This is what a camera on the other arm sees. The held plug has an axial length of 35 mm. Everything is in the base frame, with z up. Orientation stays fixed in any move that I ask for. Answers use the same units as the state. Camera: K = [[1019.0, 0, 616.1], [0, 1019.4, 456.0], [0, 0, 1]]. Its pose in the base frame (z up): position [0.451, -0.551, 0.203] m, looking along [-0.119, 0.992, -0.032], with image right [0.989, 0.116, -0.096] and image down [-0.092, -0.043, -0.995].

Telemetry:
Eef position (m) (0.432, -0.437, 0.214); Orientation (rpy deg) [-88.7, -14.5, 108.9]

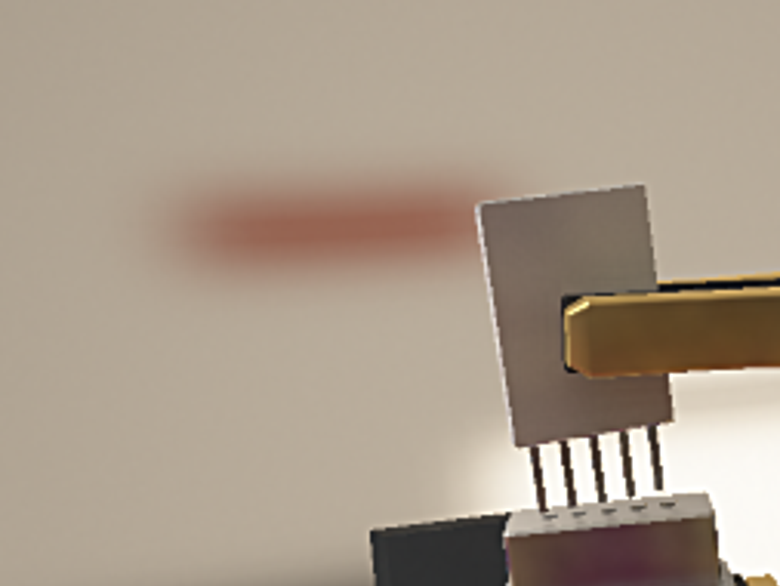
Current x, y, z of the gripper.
(0.432, -0.437, 0.214)
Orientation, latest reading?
[-88.7, -14.5, 108.9]
